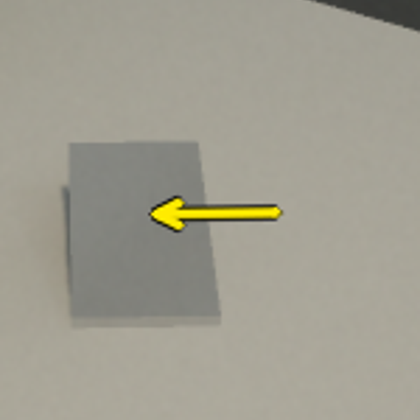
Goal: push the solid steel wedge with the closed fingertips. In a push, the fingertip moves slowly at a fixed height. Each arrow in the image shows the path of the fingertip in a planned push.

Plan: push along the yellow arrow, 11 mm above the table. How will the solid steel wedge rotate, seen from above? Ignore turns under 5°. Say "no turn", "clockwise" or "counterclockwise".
no turn
